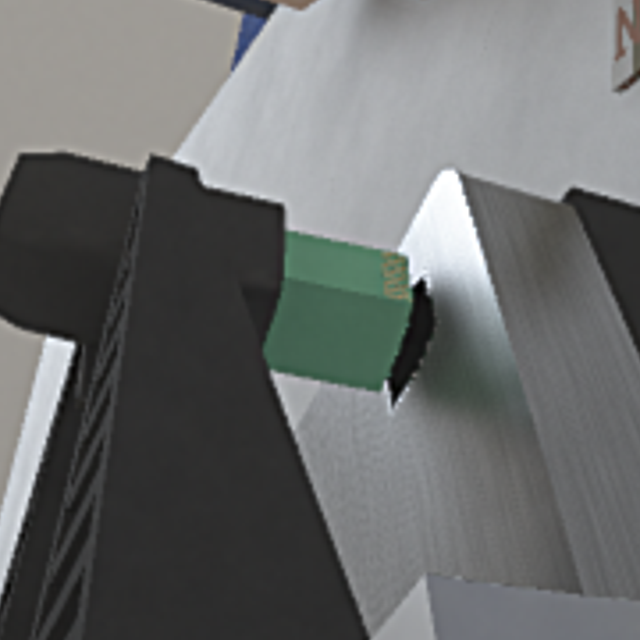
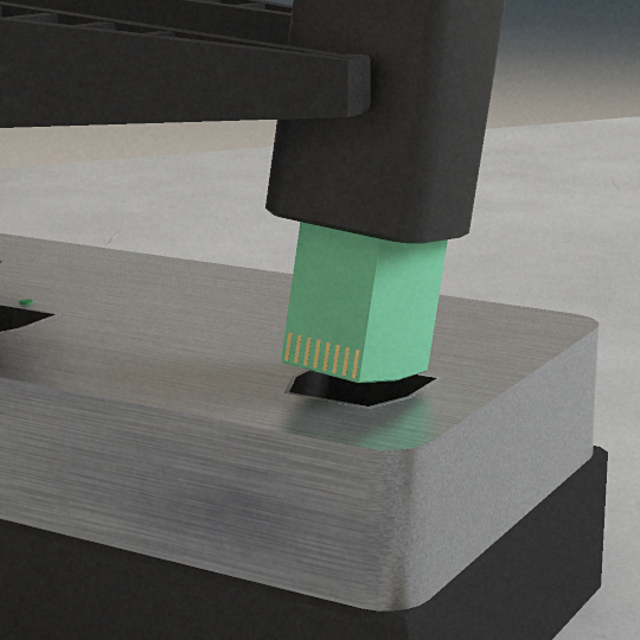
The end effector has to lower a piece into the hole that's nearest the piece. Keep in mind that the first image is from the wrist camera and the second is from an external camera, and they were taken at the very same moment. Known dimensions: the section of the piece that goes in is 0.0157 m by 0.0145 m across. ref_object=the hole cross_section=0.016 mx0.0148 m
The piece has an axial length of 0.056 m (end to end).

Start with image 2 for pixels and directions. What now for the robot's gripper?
Swing the piece's tail end 8 deg left and 4 deg closer to the camera, pivoting on its leading end. Move the piece 1.2 mm right and 2.1 mm farther from the camera. Then guide it straight in.
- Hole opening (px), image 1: x=407, y=335
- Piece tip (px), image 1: x=395, y=318
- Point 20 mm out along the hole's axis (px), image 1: x=275, y=301
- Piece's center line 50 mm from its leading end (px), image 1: x=40, y=238
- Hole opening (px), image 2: x=356, y=383
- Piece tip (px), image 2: x=346, y=365
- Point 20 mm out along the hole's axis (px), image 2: x=357, y=230
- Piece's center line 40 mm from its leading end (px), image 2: x=393, y=46
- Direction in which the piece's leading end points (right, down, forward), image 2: [-0.14, 0.98, 0.17]
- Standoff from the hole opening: 3.1 mm
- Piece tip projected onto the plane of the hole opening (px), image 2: x=346, y=389
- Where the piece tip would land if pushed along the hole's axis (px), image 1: x=415, y=323
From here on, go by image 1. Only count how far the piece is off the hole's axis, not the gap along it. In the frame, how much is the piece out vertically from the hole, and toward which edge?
1.9 mm, toward the top edge
